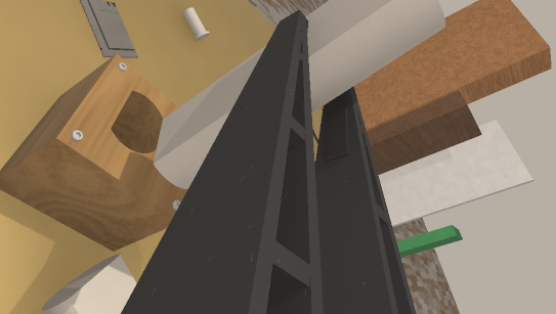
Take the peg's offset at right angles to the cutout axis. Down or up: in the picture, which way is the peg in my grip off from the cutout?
down
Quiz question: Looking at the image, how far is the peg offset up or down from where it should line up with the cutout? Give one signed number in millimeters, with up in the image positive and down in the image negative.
-19.9 mm
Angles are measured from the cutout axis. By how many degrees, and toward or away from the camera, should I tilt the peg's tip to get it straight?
9.6 degrees, away from the camera.
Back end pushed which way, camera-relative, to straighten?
Toward the camera.
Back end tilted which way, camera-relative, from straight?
Away from the camera.
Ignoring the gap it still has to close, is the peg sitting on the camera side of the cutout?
Yes
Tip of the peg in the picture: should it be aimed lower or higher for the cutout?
higher
